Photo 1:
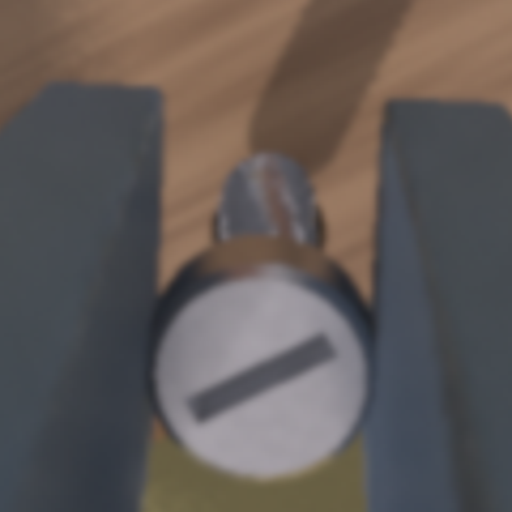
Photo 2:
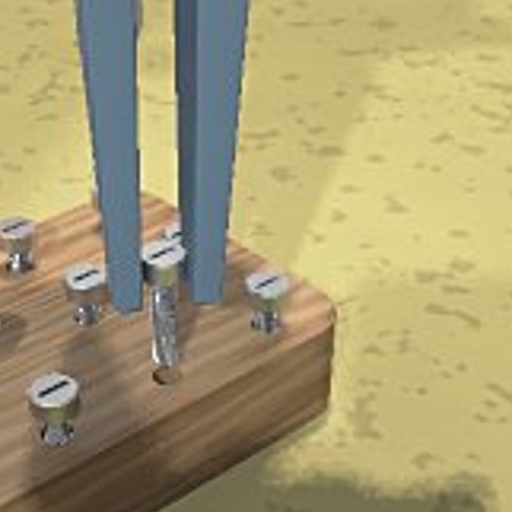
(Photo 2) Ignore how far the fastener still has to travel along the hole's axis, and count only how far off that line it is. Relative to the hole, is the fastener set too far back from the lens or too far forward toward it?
Too far back from the lens, 2.6 mm.

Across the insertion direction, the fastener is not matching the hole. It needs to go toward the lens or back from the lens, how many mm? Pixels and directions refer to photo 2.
Toward the lens, 2.6 mm.

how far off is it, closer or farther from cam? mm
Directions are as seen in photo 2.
farther, 2.6 mm
